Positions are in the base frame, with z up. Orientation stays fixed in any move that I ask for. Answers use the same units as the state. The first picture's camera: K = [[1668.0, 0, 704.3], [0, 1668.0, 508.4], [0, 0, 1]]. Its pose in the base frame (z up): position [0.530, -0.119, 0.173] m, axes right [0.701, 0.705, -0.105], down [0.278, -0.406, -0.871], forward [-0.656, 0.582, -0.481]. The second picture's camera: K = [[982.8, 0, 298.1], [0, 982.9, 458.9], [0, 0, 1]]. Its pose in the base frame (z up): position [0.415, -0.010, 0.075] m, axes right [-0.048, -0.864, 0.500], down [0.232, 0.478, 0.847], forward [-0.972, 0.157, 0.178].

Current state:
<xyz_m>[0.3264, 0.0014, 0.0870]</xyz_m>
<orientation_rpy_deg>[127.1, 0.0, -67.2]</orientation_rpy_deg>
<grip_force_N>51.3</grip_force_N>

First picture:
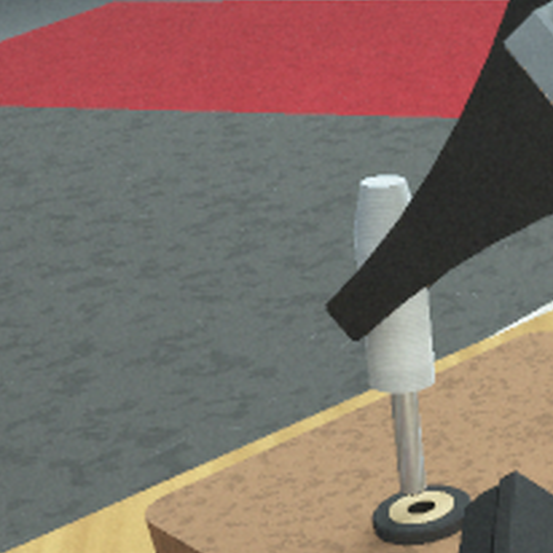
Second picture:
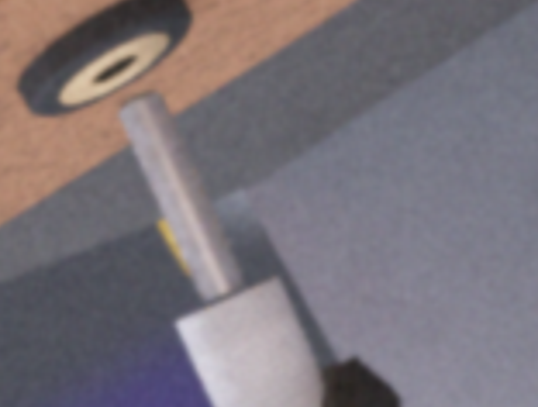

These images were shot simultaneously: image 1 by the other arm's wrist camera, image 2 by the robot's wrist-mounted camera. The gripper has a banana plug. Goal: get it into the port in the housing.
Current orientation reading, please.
[127.1, 0.0, -67.2]
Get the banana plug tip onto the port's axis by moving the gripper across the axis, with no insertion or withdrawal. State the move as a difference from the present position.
[0.0007, 0.0004, 0.0000]
